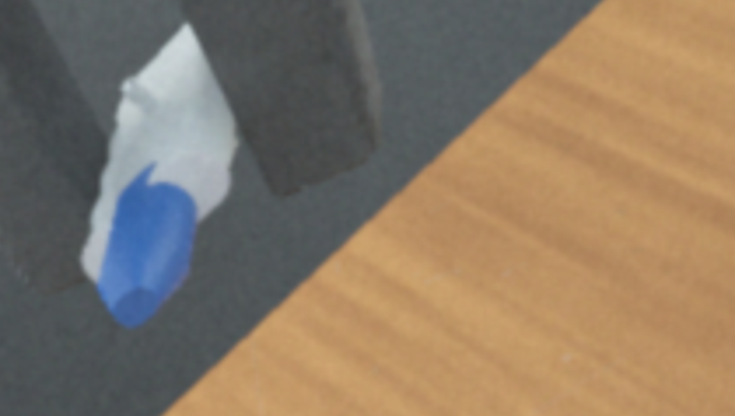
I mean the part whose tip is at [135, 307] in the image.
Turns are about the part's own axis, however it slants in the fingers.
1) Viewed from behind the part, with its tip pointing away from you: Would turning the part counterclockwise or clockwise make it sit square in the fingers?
Counterclockwise

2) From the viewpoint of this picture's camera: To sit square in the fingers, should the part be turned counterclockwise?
No
